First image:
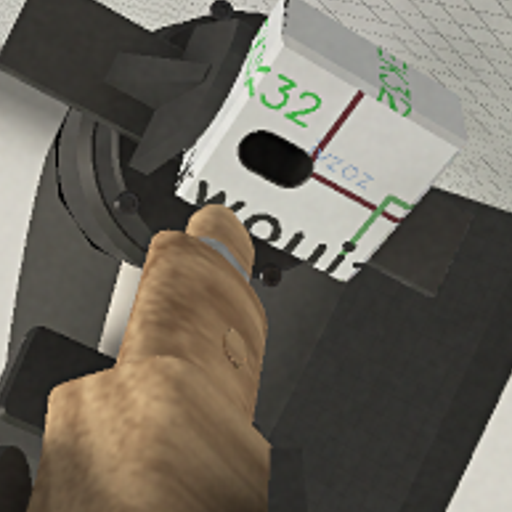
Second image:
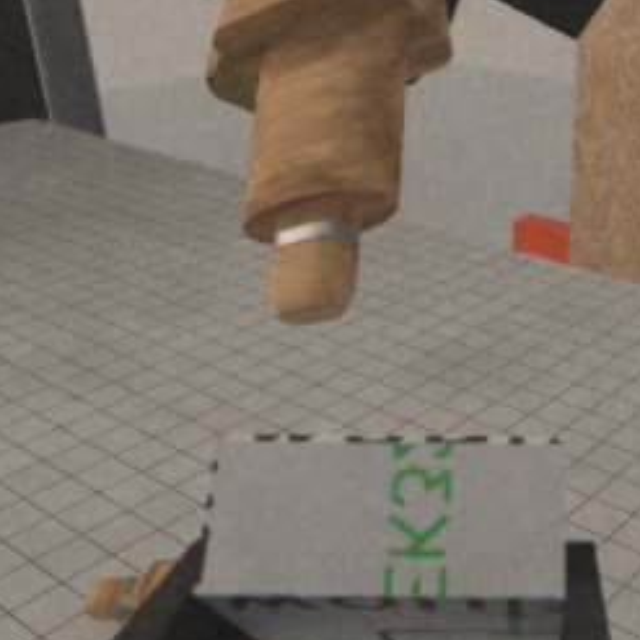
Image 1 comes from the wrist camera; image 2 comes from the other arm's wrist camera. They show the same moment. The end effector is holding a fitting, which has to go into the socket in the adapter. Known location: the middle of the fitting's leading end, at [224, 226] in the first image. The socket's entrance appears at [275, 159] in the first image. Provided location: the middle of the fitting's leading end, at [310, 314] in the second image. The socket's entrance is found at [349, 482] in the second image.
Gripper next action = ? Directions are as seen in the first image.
Tilt the fitting's rear end 3° right and 7° closer to the camera, pivoting on its tip. Twist it 29° counterclockwise, as seen from its rear end. Shift the fitting 6 mm right and 1 mm farther from the camera. Then guide it straight in.
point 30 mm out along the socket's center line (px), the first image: [264, 281]
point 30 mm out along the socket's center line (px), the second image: [370, 253]
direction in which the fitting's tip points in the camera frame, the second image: [-0.02, 0.96, -0.28]
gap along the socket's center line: 20 mm
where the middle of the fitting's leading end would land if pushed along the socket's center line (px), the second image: [290, 476]
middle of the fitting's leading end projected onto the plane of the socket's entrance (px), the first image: [236, 150]

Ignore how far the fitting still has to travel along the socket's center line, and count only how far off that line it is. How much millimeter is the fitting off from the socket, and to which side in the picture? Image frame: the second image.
6 mm to the left

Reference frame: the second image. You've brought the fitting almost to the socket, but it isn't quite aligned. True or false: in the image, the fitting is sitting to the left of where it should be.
True
